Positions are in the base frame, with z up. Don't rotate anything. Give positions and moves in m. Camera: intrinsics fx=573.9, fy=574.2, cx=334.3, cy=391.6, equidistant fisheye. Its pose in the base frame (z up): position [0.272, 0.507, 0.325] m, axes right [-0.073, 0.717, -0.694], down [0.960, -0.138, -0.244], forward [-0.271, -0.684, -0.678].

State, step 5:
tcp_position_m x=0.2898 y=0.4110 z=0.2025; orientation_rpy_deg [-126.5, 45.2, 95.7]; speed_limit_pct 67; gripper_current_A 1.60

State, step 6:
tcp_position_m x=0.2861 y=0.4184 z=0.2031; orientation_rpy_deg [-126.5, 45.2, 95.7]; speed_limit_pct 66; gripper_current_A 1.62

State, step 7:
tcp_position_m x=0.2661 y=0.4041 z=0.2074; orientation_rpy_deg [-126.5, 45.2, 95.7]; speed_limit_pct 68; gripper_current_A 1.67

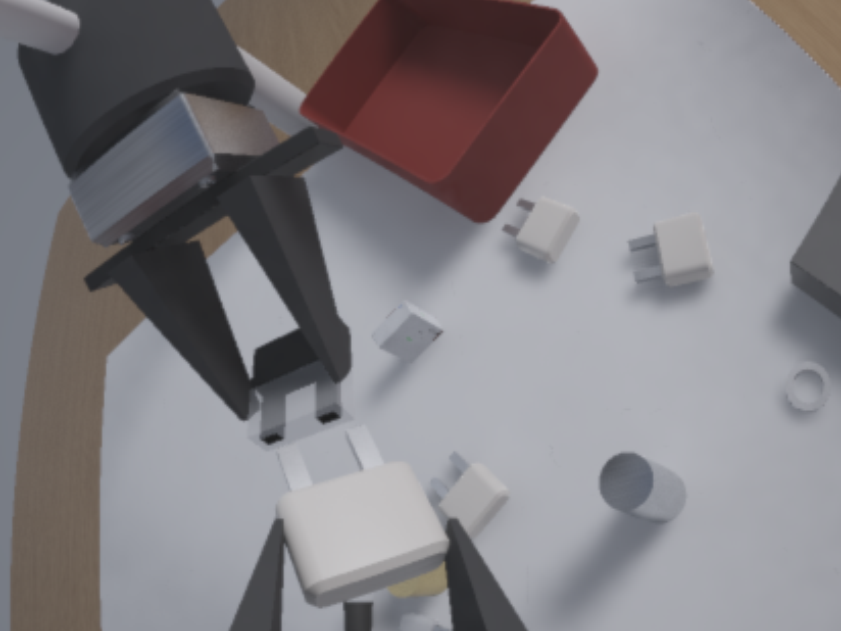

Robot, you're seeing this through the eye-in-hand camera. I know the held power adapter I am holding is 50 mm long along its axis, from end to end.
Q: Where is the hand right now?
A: x=0.2661 y=0.4041 z=0.2074

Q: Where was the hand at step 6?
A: x=0.2861 y=0.4184 z=0.2031

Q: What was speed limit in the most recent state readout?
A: 68%

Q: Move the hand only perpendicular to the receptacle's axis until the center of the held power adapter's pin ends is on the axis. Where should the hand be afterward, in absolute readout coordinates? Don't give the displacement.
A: x=0.2684 y=0.3963 z=0.2090
